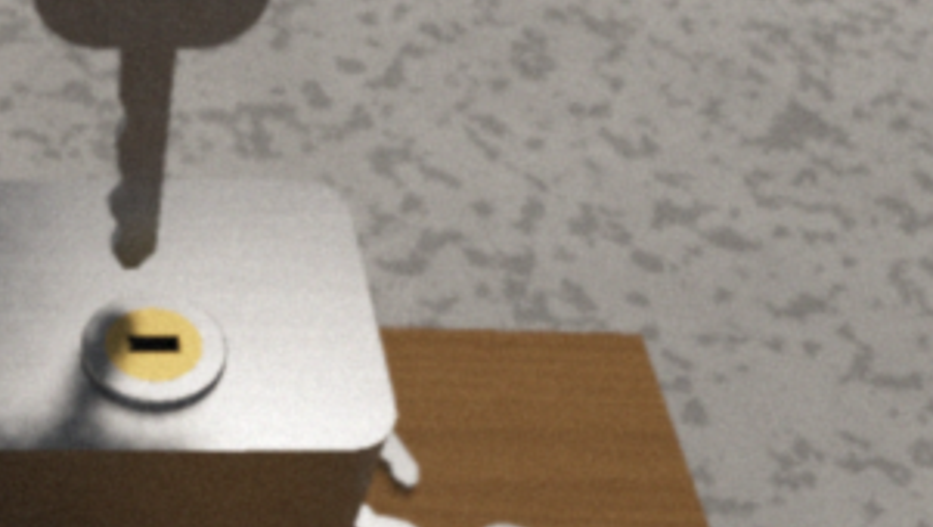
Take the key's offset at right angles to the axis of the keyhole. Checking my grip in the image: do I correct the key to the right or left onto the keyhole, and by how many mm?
Right, 4.0 mm

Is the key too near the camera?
No

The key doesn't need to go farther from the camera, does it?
No, it doesn't.
